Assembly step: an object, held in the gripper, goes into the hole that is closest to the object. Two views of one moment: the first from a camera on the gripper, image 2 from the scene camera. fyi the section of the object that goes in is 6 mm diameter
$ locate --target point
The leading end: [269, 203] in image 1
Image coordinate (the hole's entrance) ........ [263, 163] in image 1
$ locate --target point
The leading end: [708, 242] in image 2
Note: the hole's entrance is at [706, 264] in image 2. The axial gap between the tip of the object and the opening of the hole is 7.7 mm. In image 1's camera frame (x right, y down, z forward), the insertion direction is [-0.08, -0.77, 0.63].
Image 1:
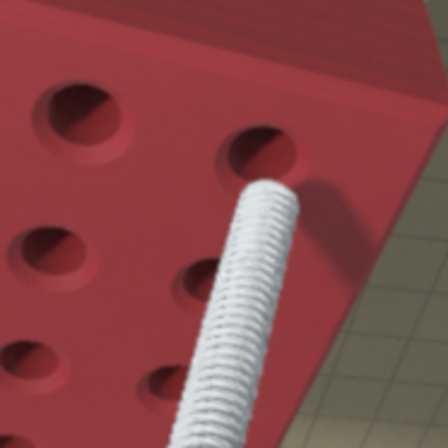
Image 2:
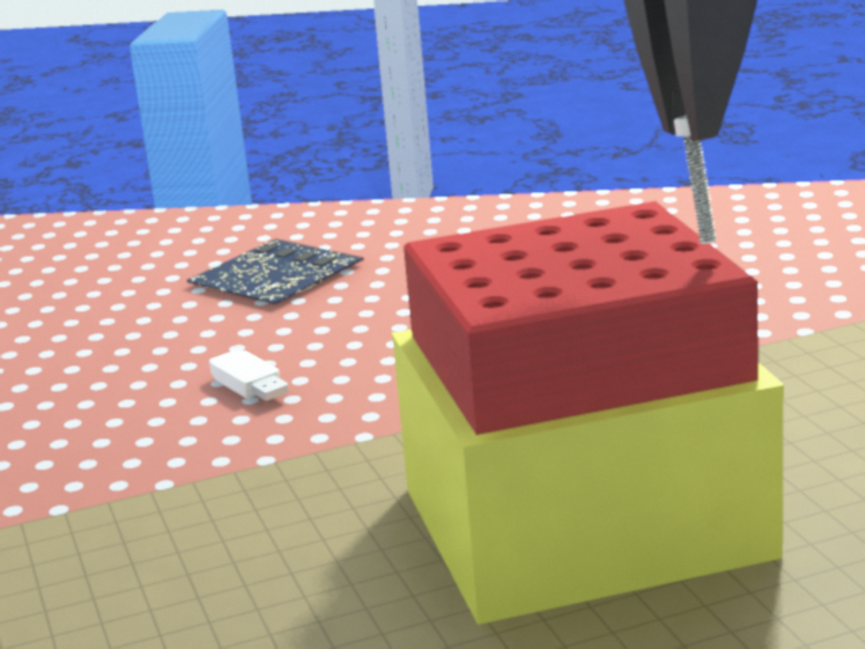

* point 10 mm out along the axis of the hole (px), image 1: [269, 227]
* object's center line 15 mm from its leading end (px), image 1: [242, 307]
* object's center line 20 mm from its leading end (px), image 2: [698, 183]
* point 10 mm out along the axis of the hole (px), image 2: [705, 236]
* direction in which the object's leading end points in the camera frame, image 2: [0.19, 0.96, 0.19]
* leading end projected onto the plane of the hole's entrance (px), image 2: [708, 263]
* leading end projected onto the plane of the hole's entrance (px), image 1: [264, 155]

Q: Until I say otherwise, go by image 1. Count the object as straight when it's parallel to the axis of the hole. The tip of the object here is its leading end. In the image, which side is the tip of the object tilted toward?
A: Right

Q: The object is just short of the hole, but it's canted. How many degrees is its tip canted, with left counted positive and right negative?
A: -13.2°

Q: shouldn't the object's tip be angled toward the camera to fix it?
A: yes

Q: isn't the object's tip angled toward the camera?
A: no

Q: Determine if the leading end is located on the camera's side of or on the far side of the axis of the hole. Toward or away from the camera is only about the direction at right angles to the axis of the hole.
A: camera's side

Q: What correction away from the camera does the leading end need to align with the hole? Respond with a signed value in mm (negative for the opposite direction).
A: 1

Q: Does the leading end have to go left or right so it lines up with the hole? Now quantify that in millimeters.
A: 0 mm
